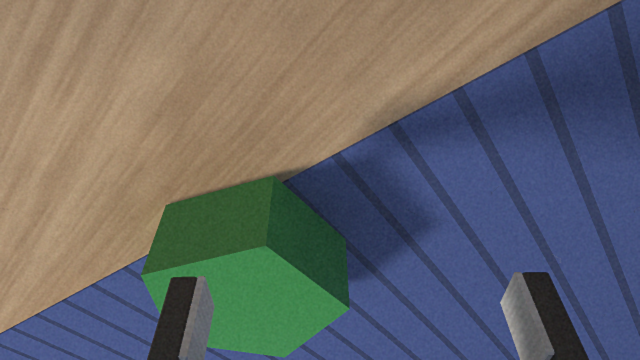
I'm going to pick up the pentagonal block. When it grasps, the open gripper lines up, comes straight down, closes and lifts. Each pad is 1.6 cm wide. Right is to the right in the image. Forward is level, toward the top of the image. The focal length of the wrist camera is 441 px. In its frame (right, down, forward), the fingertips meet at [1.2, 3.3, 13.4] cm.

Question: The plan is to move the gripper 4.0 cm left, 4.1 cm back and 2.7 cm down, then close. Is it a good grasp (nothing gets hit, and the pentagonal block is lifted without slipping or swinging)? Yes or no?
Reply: Yes

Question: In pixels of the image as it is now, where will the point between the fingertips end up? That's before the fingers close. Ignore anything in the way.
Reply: [250, 290]

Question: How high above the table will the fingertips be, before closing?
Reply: 2.8 cm
